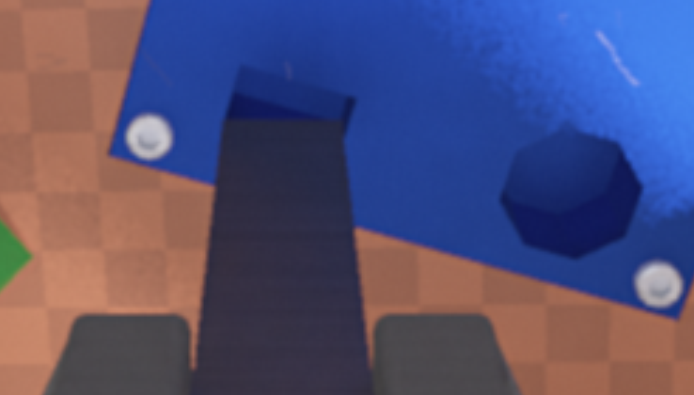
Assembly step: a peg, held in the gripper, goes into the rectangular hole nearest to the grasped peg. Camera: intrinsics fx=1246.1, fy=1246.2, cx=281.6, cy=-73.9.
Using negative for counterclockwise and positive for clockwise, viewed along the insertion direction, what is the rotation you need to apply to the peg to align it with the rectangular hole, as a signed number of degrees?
+16°
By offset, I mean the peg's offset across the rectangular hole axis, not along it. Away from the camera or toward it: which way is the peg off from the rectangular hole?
away
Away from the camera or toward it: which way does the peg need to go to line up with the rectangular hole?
toward
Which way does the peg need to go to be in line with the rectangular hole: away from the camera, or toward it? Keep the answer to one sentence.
It needs to go toward the camera.
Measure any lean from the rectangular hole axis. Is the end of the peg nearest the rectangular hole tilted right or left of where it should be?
left
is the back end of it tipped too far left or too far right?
right
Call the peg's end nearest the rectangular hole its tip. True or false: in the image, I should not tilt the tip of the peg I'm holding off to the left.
True
